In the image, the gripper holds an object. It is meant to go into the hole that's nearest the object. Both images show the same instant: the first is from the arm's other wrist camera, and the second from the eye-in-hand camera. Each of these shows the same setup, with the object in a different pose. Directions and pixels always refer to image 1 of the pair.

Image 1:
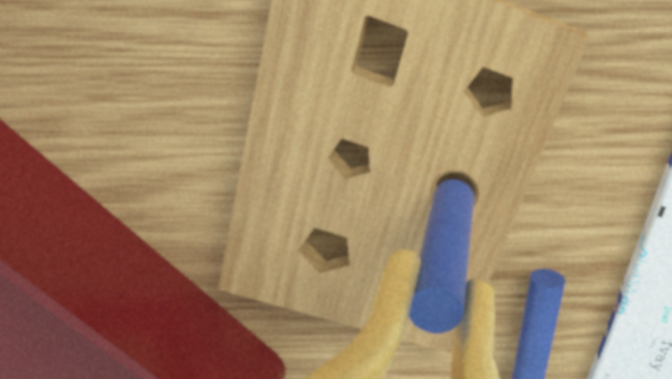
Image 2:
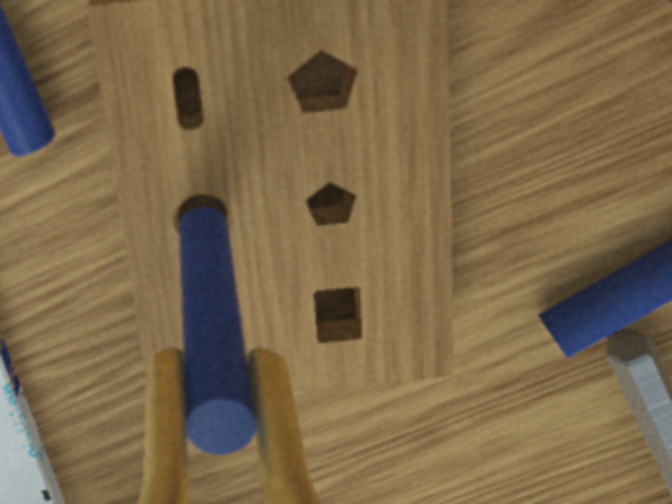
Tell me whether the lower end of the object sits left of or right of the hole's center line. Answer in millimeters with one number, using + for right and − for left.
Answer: 0.0

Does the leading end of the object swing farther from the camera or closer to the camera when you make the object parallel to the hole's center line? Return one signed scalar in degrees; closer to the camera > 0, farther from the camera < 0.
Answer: 0

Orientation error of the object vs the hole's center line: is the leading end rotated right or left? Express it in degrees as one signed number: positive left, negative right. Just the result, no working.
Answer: 0

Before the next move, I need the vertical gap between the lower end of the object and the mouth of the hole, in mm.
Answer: 2.7

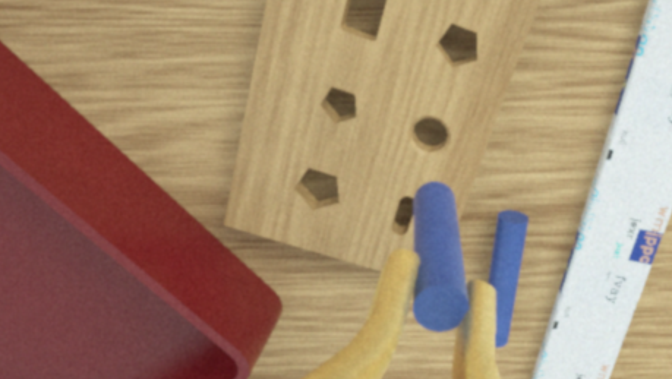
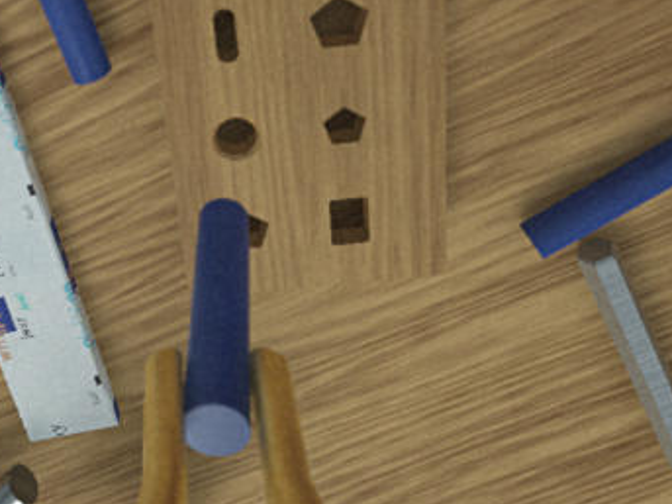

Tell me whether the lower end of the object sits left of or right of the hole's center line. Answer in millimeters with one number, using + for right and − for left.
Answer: 4.1

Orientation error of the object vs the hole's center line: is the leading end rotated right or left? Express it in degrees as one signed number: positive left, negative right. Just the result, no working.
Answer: 6

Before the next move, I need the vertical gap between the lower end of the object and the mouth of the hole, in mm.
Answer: 28.3

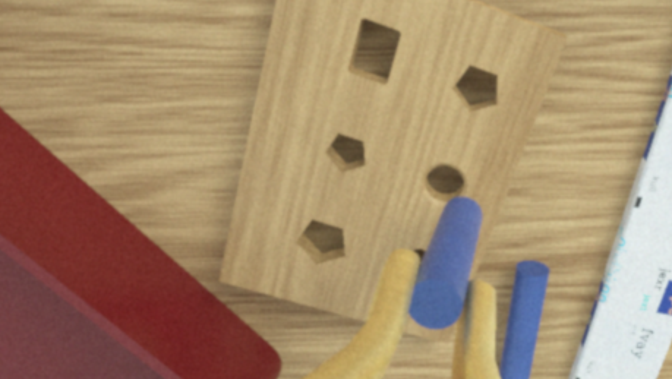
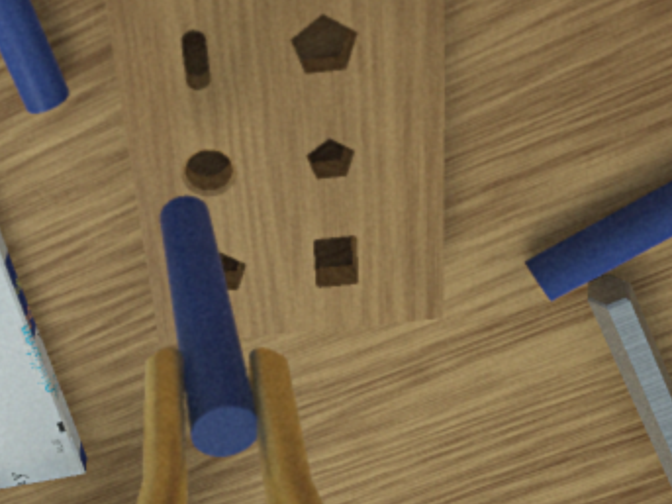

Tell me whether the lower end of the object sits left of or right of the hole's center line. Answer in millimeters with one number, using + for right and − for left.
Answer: 4.3

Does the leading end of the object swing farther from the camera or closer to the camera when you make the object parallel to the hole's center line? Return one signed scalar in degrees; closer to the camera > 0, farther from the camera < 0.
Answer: 3

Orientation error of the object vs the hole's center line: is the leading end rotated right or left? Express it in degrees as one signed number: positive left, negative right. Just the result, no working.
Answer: -5

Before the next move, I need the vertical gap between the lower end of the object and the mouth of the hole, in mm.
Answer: 11.8

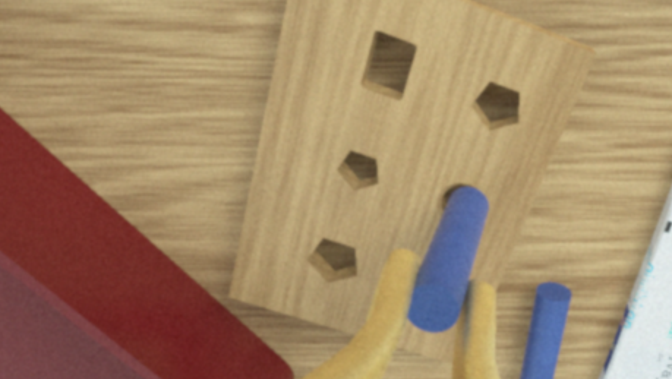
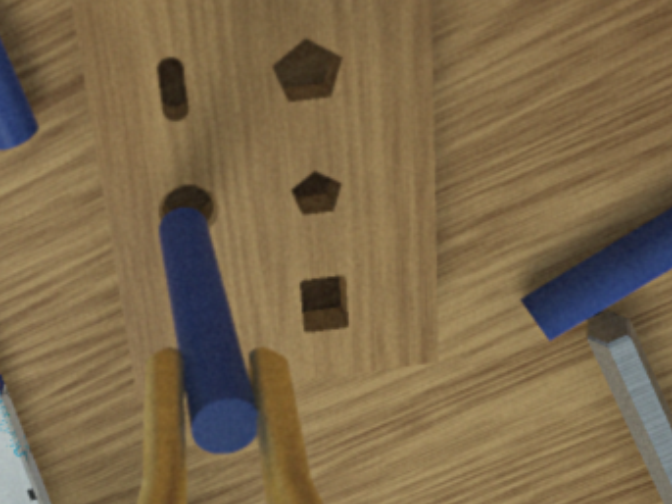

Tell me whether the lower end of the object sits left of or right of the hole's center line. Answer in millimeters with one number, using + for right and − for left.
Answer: 1.4

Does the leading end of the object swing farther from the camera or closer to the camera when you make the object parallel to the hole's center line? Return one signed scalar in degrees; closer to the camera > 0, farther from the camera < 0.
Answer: 1

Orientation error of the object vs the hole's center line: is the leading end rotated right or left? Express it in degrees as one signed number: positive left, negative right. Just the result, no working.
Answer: -4

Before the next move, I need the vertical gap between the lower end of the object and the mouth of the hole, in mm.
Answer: 2.5

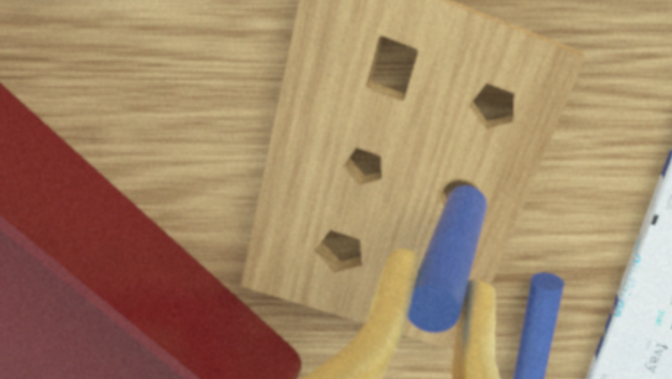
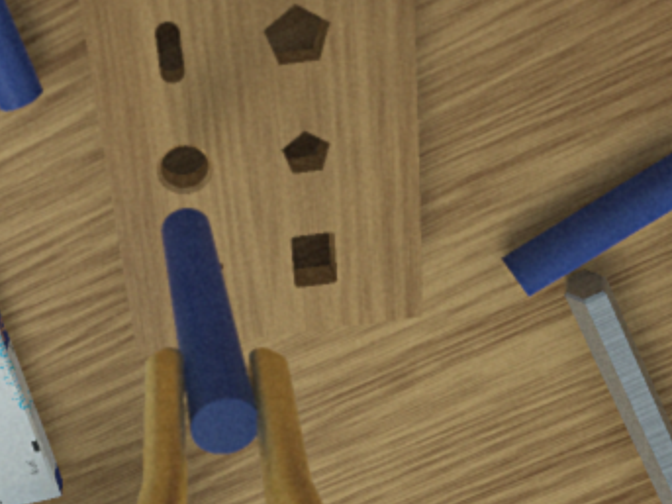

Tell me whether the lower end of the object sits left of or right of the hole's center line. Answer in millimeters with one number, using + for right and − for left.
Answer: 1.6

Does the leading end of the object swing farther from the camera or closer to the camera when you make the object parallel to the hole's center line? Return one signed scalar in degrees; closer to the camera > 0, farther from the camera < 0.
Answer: 1

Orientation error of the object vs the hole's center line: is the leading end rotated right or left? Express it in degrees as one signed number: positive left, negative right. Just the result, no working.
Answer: -3

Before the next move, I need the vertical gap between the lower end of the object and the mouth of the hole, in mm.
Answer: 10.8
